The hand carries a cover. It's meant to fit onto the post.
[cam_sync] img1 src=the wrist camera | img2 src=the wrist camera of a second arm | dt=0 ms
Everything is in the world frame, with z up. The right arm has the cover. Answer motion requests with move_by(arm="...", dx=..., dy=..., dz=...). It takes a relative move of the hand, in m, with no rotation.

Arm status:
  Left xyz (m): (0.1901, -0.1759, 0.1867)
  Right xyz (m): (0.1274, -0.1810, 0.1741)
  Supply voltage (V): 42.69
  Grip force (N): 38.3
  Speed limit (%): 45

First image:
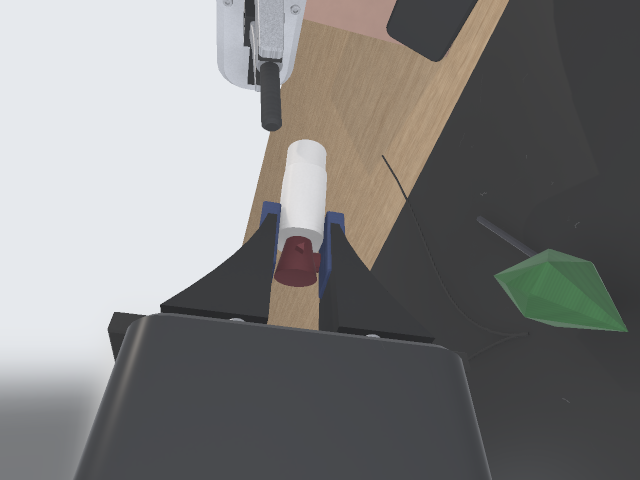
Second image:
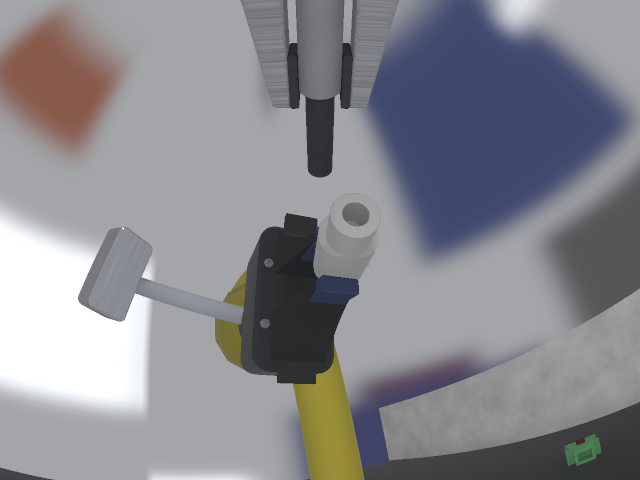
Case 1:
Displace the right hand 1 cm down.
move_by(arm="right", dx=0.0000, dy=0.0000, dz=-0.0100)
